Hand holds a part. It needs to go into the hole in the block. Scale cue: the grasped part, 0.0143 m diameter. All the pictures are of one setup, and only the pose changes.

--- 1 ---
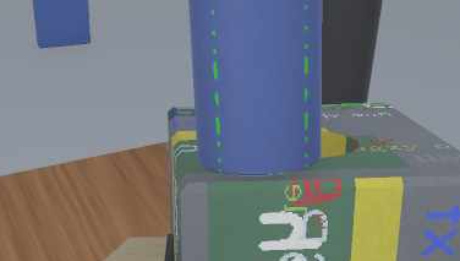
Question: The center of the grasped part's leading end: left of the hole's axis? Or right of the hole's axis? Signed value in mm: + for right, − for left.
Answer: -4.6

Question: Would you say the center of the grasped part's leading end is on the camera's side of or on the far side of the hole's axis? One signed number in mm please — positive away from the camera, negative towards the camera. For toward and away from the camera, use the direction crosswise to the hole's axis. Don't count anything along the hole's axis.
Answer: -11.1

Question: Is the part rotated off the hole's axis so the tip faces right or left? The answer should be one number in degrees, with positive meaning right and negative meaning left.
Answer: 3

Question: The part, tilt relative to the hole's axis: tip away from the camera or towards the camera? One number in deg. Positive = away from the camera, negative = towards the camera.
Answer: 0

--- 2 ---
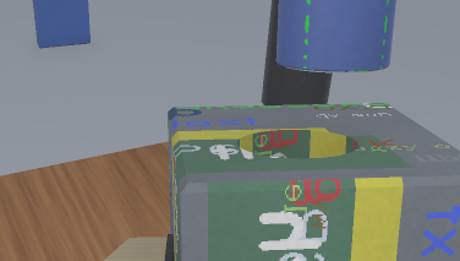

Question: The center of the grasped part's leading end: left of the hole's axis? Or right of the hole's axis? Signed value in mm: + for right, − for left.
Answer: 3.9

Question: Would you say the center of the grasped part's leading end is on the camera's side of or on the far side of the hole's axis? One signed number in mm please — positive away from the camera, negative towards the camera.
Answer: 2.9

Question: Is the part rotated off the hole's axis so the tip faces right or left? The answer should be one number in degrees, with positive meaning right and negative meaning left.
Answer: -1

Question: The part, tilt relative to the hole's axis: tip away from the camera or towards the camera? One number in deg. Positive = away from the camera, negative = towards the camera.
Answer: -1

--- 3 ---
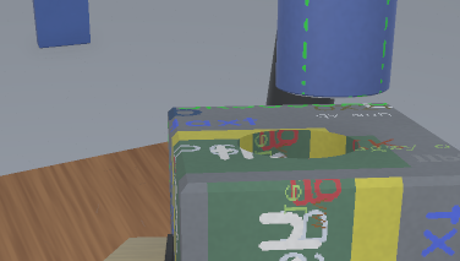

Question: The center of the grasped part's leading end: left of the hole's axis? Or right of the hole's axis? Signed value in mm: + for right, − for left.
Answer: 4.0

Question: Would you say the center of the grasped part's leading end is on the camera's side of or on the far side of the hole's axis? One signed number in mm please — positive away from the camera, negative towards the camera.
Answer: 1.5

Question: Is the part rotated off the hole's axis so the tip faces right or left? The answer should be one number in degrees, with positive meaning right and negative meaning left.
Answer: 0

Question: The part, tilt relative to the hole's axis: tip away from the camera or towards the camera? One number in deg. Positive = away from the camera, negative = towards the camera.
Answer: 1

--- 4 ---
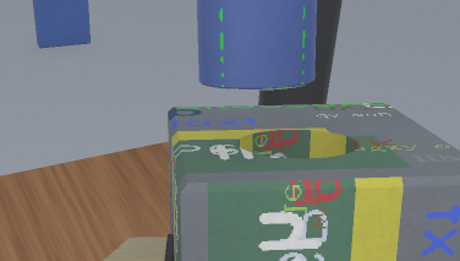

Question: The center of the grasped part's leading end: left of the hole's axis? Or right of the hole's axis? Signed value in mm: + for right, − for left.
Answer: -5.4

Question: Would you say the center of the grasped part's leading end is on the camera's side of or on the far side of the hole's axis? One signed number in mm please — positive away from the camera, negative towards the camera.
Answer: -1.6

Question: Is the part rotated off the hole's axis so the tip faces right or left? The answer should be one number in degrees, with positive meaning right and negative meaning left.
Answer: 1

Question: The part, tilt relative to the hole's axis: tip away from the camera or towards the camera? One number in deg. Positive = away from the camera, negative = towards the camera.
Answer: -2

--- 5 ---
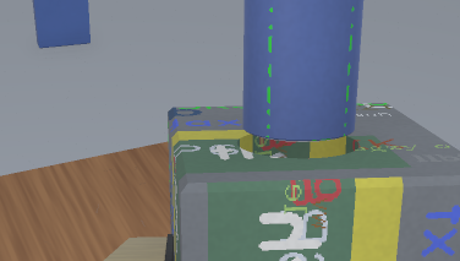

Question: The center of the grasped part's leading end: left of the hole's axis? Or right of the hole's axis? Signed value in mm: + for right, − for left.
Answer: 0.0

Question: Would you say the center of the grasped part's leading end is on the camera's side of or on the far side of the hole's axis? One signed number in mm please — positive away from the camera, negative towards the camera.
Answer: 0.0

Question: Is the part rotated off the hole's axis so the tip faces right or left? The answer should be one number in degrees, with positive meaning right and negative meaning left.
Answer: 0

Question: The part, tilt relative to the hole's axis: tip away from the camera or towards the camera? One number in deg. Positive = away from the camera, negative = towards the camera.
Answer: 0

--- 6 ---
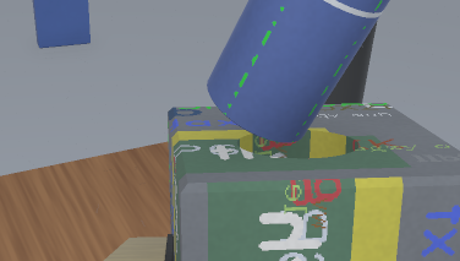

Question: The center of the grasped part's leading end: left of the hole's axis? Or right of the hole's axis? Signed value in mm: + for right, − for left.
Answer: -5.6

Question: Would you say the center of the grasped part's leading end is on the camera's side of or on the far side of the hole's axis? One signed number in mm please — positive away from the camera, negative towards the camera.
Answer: 1.5

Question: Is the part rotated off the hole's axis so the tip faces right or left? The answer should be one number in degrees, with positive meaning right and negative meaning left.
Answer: -27

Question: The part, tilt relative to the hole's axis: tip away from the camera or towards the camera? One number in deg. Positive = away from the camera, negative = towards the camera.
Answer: 17

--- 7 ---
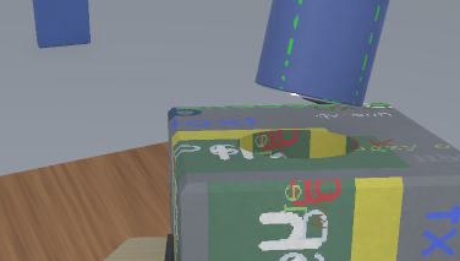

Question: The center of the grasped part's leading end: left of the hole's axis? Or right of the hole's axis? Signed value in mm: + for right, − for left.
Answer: 1.1

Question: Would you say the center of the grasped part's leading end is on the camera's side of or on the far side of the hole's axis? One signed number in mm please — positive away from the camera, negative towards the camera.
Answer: 3.1

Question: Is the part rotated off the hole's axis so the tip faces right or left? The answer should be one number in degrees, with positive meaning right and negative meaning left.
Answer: -11

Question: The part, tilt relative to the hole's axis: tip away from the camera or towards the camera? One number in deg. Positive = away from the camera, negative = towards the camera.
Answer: -8
